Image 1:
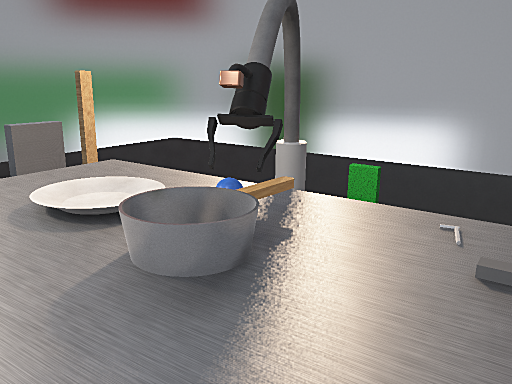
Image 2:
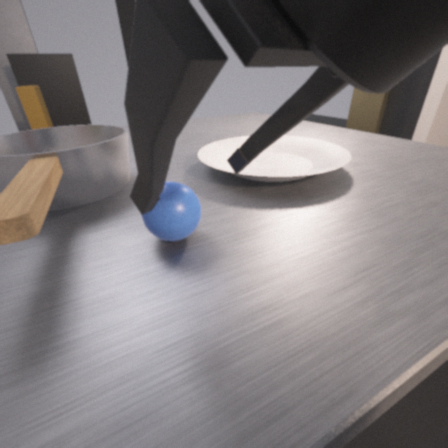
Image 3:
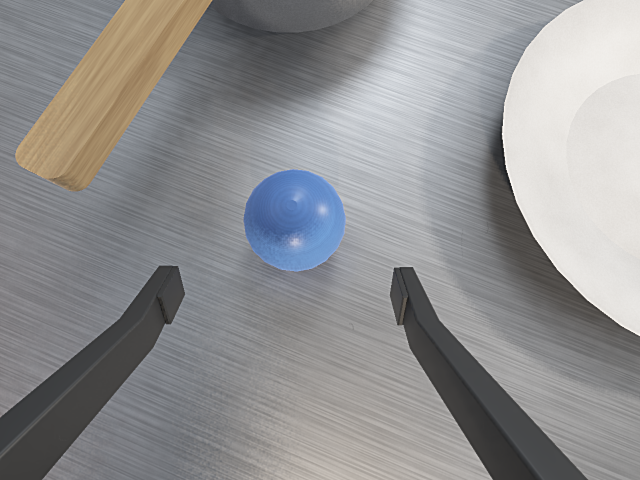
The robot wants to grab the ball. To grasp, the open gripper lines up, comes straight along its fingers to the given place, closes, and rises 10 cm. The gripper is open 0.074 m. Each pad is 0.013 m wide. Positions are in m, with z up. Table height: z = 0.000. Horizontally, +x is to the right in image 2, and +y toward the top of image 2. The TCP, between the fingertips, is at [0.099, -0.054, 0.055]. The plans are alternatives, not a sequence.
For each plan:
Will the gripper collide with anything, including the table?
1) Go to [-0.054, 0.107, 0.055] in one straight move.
Yes
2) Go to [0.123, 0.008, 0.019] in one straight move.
Yes
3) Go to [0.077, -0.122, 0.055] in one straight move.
No
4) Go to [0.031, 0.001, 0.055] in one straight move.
No
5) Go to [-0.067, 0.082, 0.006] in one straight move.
Yes
